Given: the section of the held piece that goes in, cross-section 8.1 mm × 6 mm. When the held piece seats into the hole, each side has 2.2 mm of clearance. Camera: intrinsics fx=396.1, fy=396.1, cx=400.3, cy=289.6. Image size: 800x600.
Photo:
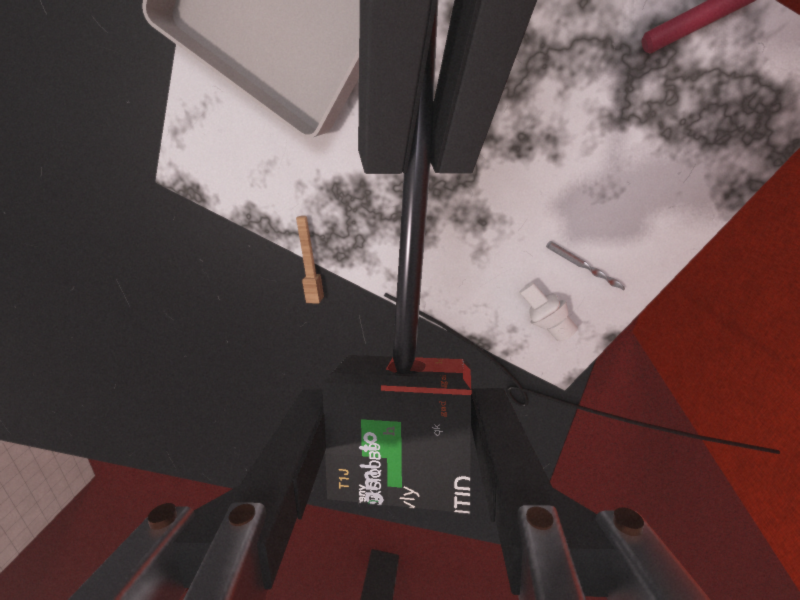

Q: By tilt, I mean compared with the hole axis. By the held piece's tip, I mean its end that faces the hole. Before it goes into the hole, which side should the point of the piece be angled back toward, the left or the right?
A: It should be angled back toward the right.

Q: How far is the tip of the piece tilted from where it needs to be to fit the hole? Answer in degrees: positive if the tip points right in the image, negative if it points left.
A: -4°

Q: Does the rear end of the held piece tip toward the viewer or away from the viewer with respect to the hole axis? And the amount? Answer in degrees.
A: 7° toward

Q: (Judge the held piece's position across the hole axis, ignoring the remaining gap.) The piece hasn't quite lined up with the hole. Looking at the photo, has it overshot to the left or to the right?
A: It has overshot to the left.

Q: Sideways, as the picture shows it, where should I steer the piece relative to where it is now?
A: Further right

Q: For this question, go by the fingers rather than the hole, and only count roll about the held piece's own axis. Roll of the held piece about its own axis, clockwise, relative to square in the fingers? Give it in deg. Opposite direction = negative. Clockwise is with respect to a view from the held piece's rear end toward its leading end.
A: 24

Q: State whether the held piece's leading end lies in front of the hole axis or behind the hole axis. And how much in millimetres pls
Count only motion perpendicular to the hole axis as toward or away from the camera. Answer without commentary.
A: 4.1 mm in front
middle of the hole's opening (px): x=406, y=366
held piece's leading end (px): x=403, y=369
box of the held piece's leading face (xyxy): [396, 365, 410, 373]
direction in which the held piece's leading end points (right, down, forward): [-0.06, 0.96, 0.26]
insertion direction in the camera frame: [0.01, 0.99, 0.14]
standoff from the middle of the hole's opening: 0.5 mm
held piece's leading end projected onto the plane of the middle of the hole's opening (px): x=403, y=371
